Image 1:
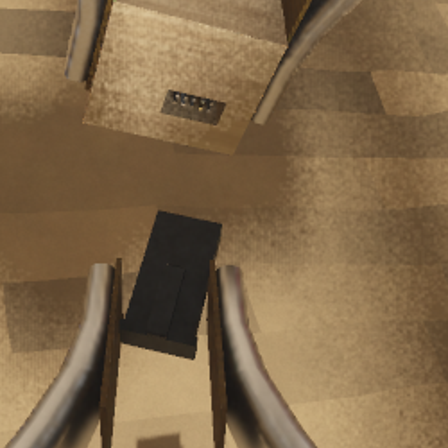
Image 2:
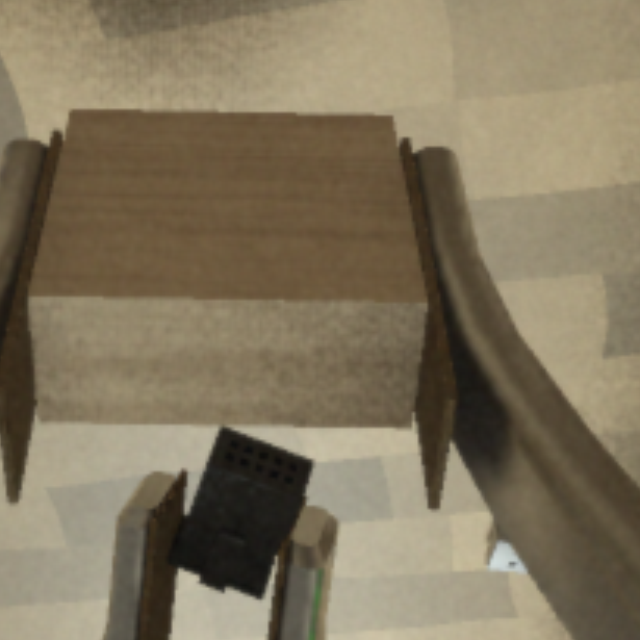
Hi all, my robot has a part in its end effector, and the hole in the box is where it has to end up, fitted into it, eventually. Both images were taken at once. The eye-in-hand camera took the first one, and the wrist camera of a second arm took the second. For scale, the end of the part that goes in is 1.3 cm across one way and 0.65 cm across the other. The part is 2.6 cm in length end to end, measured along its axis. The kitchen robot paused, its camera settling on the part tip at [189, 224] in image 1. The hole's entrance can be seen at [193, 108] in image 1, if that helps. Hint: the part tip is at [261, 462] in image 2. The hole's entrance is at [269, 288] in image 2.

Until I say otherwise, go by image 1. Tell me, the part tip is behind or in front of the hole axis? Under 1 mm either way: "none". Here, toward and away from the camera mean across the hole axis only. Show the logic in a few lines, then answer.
Image 1: tip at [189, 224], hole at [193, 108]
Image 2: tip at [261, 462], hole at [269, 288]
Let g be the gap along the axis, d the offset away from image 1's camera, and s the offset to the right in image 1
s ≈ -1.0 mm
In image 1 it looks 22.9 mm out along the axis: 0.66 g + 0.75 d = 22.9
In image 2 it looks 22.0 mm out along the axis: 0.77 g - 0.61 d + 0.17 s = 22.0
Solving: g = 31.2 mm, d = 3.1 mm
So: Behind

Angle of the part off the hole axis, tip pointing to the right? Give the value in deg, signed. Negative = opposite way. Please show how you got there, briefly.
Tip at [189, 224]
20 mm back along its center line: [165, 313]
If it were straight, that would be at [190, 308]
The difference has a component of 26.0 px to the left
At about 5.4 px/mm, that's 26.0 / 5.4 = 4.8 mm
Its back end leans asin(4.8 / 20) = 14° that way, so its tip points to the right
So: 14

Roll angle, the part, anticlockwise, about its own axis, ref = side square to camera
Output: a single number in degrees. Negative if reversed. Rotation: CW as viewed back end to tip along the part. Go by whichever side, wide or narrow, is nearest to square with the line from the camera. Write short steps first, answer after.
Across its tip, its midline runs from [158, 217] to [221, 231]
Square to the camera, that would run from [158, 215] to [221, 233]
So it's rolled about 7° anticlockwise
So: 7

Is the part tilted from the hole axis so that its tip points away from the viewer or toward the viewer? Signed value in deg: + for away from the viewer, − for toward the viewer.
-8

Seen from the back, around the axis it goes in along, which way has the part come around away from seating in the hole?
Counterclockwise

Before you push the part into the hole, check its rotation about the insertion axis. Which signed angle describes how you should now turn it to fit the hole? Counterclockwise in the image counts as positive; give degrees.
-15°

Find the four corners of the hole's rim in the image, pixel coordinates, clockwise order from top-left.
[168, 89], [227, 103], [216, 125], [159, 112]

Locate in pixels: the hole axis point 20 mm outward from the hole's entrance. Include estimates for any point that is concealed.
[194, 173]

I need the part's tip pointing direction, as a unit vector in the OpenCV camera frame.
[0.24, -0.85, 0.47]

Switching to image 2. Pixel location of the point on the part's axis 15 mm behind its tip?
[237, 520]

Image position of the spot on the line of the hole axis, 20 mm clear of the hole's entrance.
[264, 417]

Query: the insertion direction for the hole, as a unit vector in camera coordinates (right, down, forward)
[0.03, -0.85, -0.53]

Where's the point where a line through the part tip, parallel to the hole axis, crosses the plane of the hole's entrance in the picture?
[269, 269]

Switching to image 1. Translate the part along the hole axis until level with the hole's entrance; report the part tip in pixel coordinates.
[188, 118]
